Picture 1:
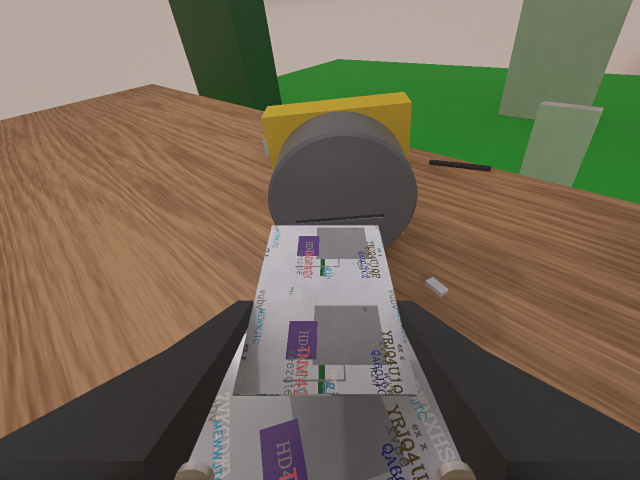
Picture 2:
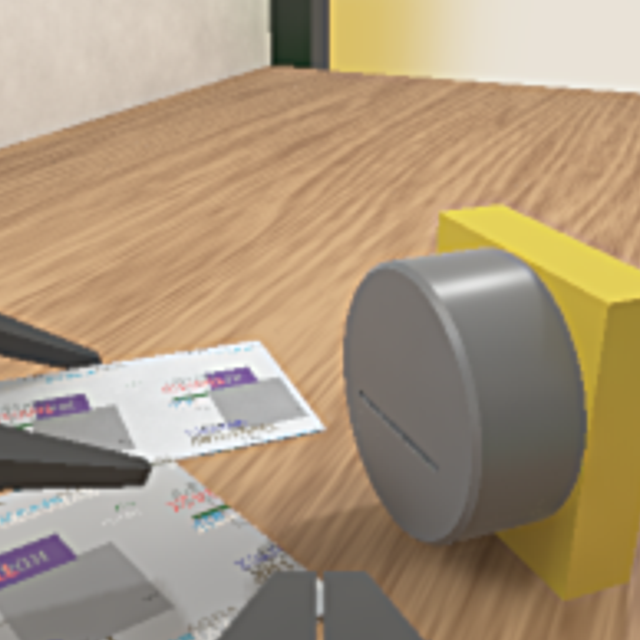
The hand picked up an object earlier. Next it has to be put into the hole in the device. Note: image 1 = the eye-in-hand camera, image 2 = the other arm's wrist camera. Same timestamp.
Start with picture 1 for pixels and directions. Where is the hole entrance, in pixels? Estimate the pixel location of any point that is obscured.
(339, 218)
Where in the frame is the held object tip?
(325, 226)
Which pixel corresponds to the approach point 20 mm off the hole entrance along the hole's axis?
(340, 238)
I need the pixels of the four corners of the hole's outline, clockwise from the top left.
(296, 220), (383, 214), (383, 216), (297, 223)
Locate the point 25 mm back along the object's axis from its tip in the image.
(325, 258)
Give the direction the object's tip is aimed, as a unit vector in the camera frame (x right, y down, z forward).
[0.00, -0.60, 0.80]
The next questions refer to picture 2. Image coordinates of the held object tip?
(290, 382)
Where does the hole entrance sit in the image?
(395, 427)
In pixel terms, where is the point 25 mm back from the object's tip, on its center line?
(211, 396)
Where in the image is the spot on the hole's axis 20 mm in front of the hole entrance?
(338, 439)
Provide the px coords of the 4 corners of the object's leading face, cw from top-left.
(260, 342), (324, 426), (323, 429), (260, 345)
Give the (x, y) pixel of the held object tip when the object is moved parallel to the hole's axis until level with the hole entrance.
(387, 365)
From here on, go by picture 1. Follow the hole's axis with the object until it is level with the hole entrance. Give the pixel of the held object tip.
(325, 193)
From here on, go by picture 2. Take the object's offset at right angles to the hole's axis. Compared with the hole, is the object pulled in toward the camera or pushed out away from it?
Pulled in
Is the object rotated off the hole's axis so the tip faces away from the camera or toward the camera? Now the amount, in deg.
1° away
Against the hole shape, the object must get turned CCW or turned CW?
CCW
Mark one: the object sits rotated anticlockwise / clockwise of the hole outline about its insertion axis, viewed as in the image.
clockwise
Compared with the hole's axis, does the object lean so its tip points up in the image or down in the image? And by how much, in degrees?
0°
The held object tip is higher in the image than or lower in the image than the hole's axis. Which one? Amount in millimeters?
20.0 mm higher
